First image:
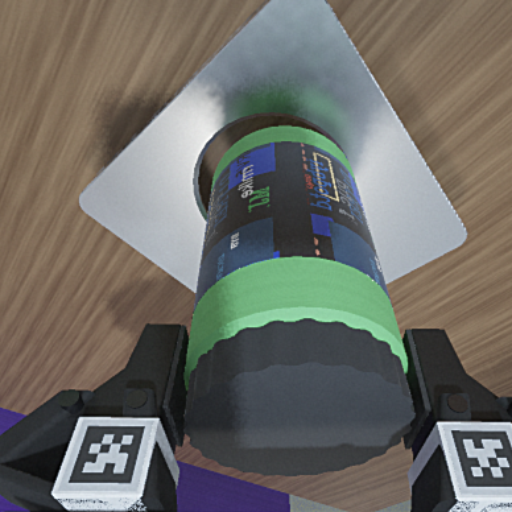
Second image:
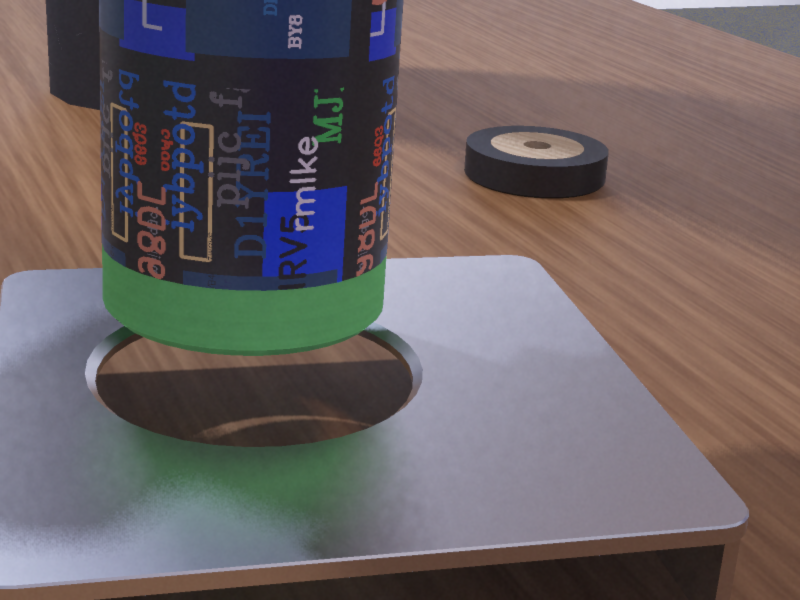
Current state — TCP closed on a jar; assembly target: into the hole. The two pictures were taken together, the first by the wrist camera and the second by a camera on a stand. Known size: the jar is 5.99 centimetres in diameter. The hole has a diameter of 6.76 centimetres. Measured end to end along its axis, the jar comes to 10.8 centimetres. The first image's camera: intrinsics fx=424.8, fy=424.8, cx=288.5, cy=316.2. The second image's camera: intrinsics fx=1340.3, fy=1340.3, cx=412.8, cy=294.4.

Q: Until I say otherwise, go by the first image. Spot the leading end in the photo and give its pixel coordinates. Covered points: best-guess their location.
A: x=283, y=195
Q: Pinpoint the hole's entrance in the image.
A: x=273, y=194
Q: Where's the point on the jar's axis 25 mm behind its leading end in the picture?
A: x=286, y=230
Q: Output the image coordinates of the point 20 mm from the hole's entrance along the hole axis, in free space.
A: x=272, y=220
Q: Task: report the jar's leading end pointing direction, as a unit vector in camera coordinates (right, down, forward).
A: [-0.04, -0.74, 0.68]
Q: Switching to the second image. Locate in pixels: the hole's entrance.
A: x=256, y=365
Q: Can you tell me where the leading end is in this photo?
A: x=244, y=305
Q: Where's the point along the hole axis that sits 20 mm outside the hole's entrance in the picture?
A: x=257, y=278
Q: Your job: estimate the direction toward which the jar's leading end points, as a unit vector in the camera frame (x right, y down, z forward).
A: [-0.07, 0.94, 0.34]
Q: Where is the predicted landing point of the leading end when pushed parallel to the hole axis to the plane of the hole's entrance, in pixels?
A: x=244, y=350
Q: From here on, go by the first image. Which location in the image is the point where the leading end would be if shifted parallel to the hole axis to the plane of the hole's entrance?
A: x=284, y=181
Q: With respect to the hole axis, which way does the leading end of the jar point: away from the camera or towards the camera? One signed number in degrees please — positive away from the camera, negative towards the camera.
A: 1
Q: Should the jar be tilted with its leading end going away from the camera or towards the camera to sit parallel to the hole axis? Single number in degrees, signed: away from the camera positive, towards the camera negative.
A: -1
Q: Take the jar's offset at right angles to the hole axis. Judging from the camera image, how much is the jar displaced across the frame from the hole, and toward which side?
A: 4.6 mm toward the right
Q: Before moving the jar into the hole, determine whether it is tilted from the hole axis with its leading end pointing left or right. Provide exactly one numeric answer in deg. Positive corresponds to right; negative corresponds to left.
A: -2
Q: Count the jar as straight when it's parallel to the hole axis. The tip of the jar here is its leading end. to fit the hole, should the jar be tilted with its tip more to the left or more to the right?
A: right
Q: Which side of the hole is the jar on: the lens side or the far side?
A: the lens side
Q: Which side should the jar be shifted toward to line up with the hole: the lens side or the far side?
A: the far side
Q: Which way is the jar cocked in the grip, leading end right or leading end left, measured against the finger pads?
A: left
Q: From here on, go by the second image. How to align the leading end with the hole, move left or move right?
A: right
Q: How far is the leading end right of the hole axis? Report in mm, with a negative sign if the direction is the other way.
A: -2.7
